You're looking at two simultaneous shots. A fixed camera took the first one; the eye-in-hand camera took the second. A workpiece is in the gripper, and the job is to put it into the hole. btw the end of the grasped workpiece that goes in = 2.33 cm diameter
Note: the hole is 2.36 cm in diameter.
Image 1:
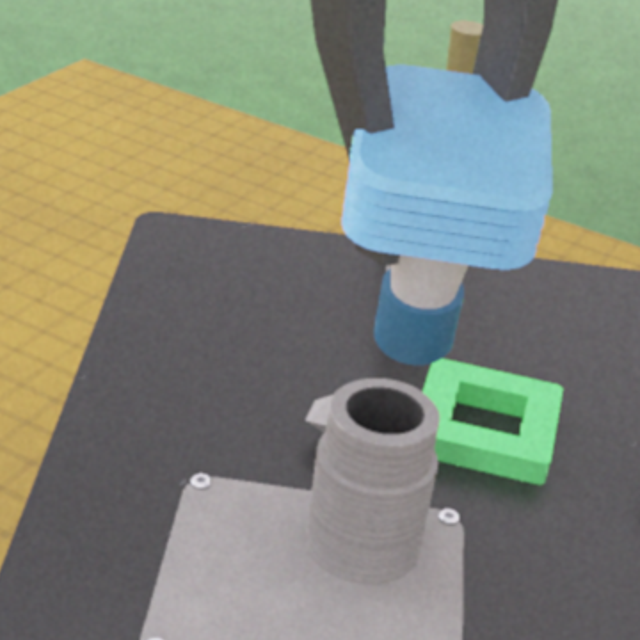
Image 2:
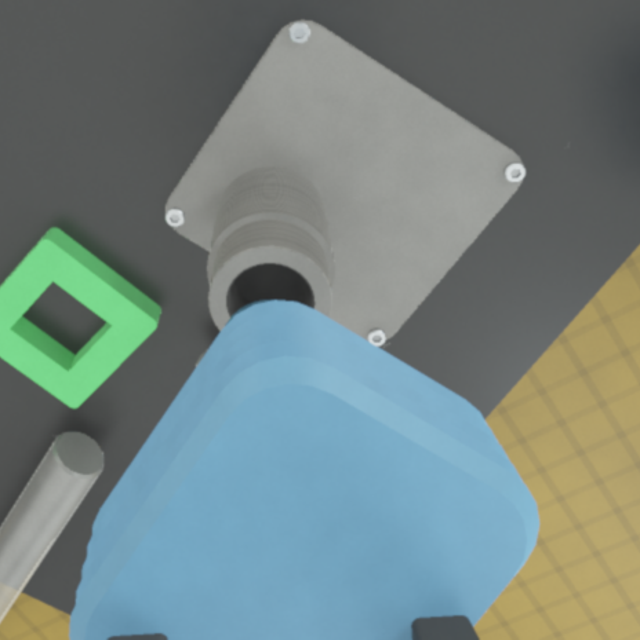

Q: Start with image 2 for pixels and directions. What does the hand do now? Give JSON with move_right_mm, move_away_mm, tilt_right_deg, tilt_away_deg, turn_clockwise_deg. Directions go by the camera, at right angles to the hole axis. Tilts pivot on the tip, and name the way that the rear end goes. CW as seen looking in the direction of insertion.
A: {"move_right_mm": 0.1, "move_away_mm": 8.0, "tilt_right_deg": -4, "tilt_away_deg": 8, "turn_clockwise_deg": 0}
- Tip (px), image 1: (412, 339)
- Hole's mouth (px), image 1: (385, 410)
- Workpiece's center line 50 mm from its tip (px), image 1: (440, 199)
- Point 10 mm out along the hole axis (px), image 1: (389, 384)
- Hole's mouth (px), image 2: (270, 302)
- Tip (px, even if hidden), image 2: (269, 344)
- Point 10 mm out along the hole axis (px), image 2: (270, 322)
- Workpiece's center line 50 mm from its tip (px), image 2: (288, 484)
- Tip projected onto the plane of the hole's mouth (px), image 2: (270, 277)
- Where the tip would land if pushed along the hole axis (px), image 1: (397, 425)

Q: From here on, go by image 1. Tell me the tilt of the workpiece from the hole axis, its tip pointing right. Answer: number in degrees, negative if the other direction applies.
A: -1

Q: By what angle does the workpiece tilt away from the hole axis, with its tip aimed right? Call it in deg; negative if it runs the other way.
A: -1

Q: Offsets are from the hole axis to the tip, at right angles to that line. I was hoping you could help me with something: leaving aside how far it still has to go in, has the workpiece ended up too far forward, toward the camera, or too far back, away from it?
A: forward

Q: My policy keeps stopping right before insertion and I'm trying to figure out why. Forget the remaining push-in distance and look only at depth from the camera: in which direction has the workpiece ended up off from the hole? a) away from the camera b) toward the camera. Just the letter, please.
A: b
